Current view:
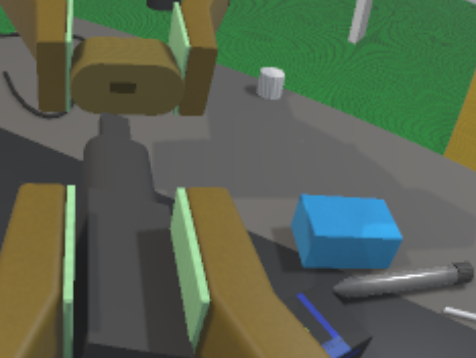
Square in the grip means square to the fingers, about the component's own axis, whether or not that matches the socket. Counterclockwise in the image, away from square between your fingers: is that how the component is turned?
No
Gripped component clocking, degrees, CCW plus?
-14°
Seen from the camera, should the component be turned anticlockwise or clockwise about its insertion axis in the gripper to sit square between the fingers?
Anticlockwise
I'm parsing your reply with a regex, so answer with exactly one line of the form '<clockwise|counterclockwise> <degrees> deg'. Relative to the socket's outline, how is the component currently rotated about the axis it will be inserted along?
clockwise 14 deg
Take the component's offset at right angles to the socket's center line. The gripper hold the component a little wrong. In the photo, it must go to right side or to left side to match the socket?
Right side
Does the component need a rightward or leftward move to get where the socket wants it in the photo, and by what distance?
Rightward, 3.0 mm
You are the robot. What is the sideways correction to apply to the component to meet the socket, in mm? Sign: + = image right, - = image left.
+3.0 mm
